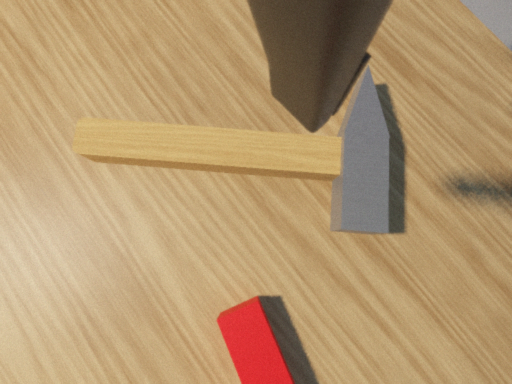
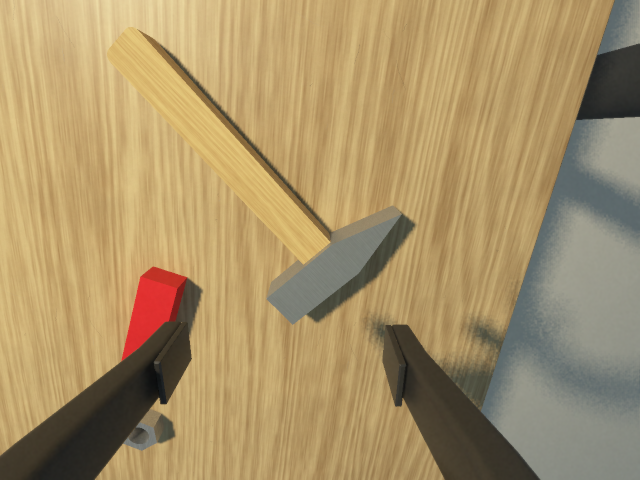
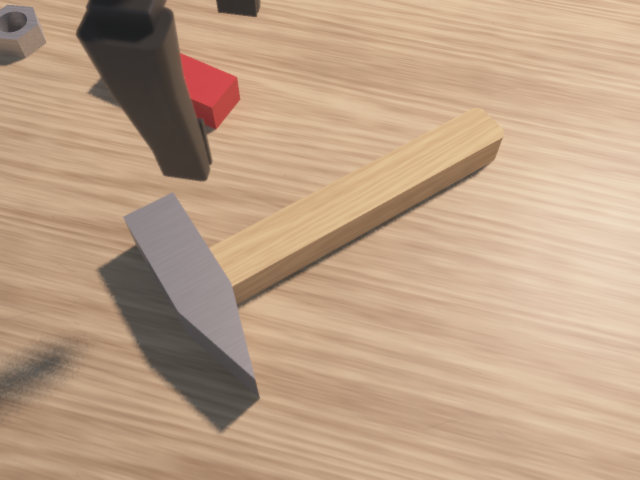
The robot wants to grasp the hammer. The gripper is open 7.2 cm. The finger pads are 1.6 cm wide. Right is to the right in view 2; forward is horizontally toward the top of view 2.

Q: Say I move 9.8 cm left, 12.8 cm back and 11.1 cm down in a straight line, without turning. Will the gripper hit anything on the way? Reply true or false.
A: false
